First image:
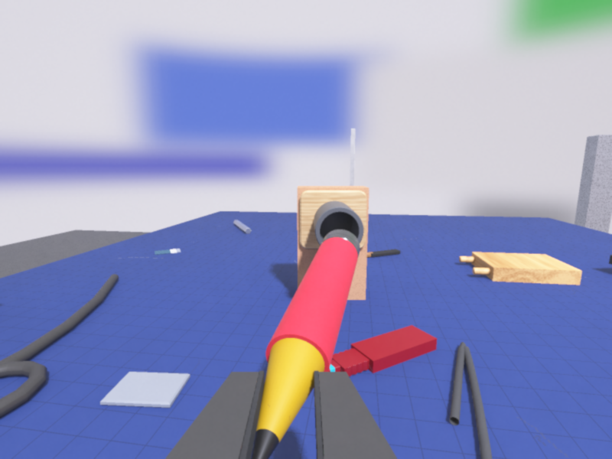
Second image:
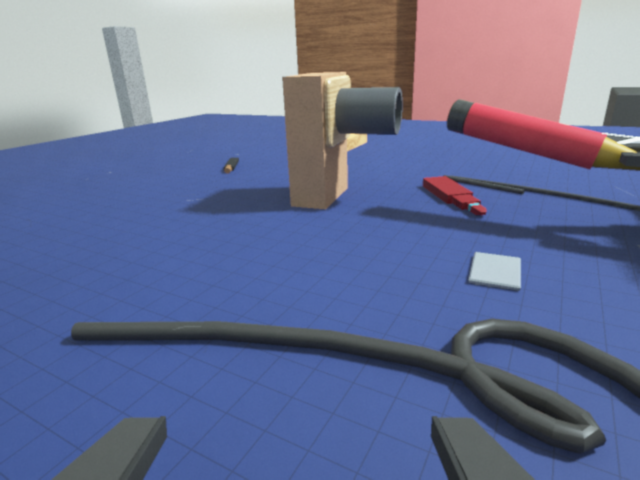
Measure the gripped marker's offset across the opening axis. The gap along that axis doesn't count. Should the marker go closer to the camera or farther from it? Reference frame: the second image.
Farther
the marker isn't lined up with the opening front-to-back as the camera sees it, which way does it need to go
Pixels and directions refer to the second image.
back, away from the camera
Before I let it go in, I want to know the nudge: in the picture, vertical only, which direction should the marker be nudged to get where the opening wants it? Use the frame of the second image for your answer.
Up
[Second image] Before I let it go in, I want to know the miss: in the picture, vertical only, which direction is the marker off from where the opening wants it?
Down
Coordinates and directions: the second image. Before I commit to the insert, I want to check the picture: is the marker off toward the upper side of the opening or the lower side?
It's off toward the lower side in the picture.
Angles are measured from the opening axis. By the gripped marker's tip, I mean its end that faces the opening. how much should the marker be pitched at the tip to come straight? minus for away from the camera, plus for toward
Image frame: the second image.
+13.6°
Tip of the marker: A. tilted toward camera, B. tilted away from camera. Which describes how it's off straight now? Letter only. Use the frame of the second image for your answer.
B
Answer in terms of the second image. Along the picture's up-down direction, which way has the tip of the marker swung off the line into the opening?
Upward
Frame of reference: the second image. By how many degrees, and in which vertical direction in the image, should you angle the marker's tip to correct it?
13.3° down
